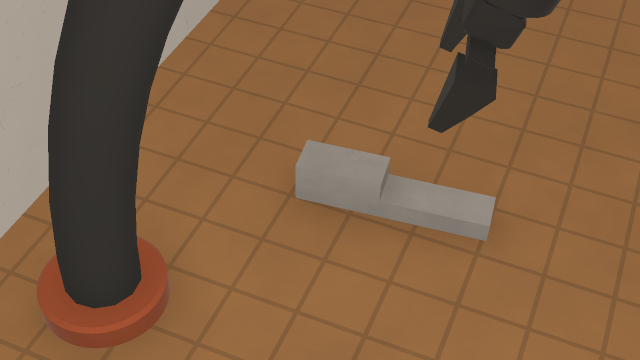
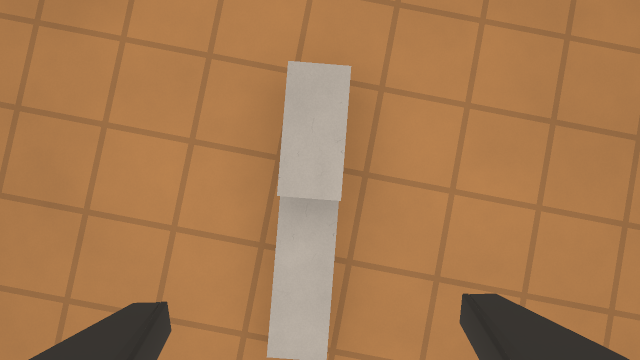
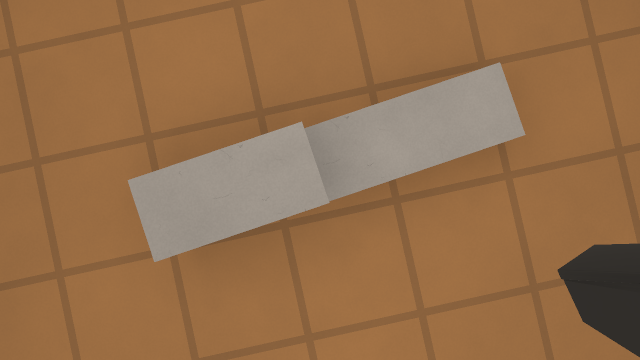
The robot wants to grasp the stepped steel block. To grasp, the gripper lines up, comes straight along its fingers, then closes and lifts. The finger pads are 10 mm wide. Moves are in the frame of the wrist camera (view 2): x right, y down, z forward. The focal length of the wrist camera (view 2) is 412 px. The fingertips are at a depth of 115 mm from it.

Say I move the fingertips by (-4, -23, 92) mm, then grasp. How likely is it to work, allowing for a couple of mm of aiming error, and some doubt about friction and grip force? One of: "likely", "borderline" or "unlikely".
borderline

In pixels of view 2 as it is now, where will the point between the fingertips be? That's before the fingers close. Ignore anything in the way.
(310, 206)
